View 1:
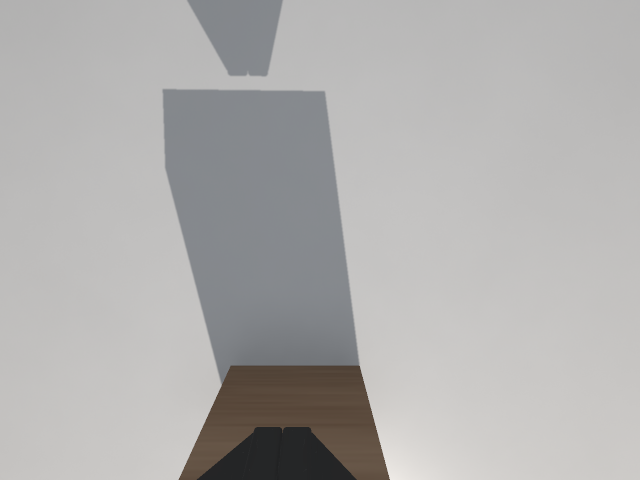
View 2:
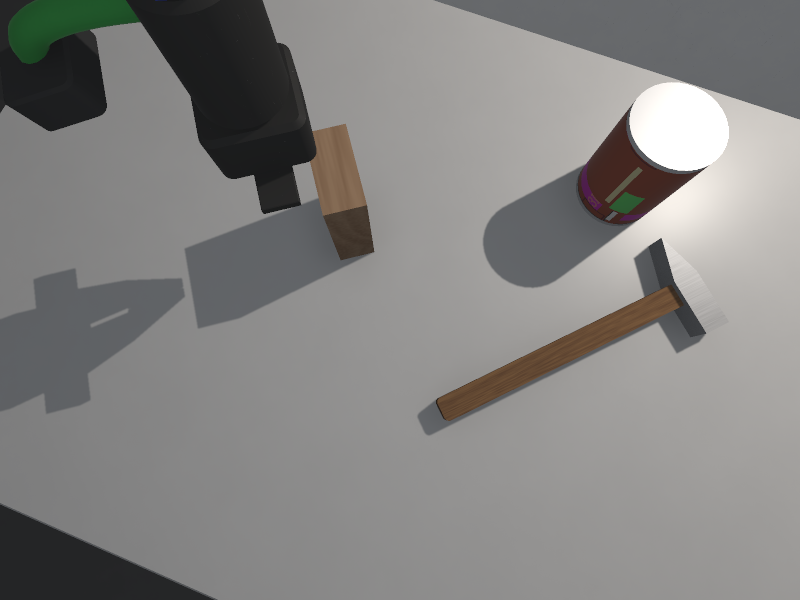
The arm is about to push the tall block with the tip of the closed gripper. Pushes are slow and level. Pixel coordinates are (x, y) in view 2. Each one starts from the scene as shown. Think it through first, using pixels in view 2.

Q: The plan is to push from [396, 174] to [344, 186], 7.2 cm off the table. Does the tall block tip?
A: Center of mass: [342, 199]
The push is 7.2 cm up, and the edge of the base is 1.6 cm past the center of mass.
Tipping takes table friction over about 0.2, and most tables have more.
Answer: Yes

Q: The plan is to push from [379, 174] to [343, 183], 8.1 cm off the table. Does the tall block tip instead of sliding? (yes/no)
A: Center of mass: [342, 199]
The push is 8.1 cm up, and the edge of the base is 1.6 cm past the center of mass.
Tipping takes table friction over about 0.2, and most tables have more.
Answer: yes
